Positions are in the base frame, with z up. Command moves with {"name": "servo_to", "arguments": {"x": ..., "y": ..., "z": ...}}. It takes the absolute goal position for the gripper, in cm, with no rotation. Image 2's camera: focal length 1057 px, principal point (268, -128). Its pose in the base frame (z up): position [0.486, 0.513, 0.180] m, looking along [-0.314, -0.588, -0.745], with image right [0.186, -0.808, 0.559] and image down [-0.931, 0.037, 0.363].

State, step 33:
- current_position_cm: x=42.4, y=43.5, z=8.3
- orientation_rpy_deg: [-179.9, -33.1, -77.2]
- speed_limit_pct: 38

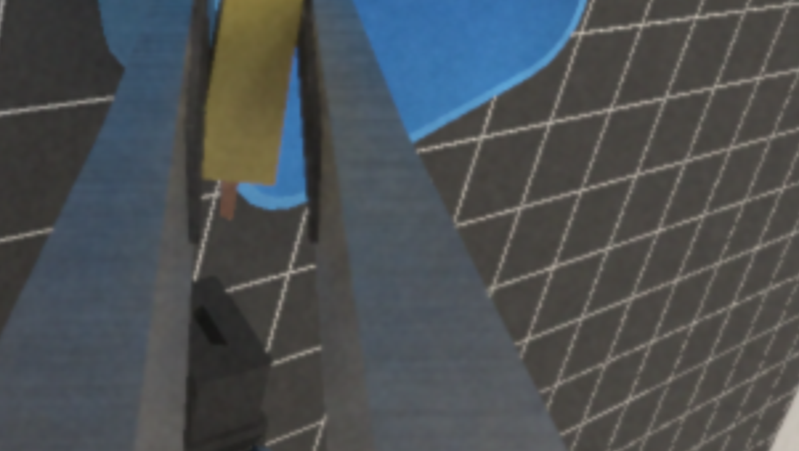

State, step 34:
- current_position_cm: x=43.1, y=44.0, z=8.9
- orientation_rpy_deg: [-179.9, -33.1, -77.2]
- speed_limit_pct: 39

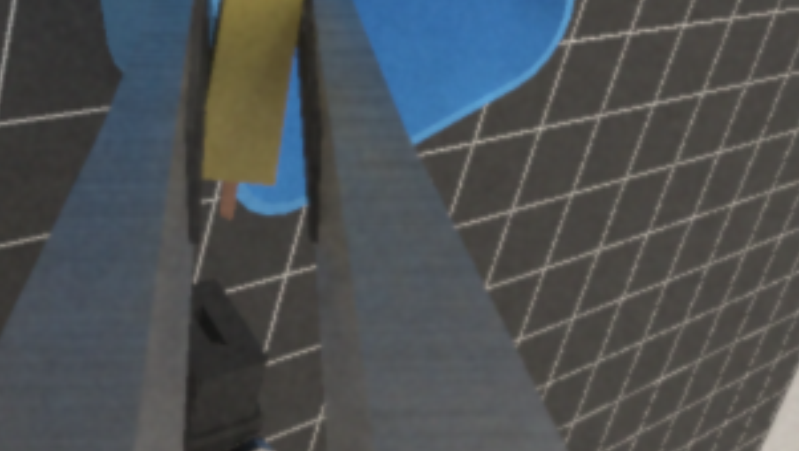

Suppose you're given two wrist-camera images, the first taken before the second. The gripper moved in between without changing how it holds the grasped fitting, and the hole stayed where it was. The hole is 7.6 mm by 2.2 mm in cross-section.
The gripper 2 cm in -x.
{"name": "servo_to", "arguments": {"x": 41.1, "y": 44.0, "z": 8.9}}
